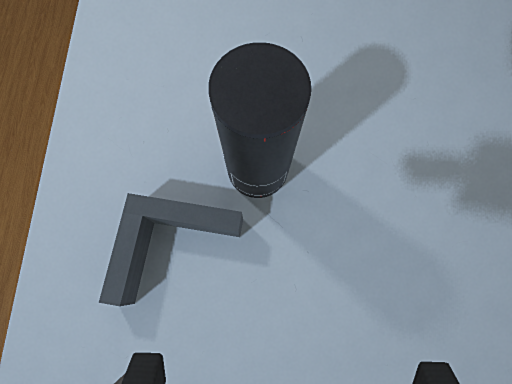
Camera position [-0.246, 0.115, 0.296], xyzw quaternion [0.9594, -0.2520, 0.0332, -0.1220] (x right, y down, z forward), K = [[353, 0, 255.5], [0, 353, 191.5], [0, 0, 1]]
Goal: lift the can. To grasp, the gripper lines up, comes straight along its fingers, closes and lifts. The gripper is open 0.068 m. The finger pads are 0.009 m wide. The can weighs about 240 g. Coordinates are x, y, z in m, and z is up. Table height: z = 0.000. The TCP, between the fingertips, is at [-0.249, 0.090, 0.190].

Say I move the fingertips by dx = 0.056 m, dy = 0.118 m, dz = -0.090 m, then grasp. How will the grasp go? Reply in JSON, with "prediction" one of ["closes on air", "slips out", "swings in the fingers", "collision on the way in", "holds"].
{"prediction": "holds"}

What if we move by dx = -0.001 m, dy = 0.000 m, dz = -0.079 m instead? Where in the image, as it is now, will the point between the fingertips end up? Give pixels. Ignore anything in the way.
[271, 333]
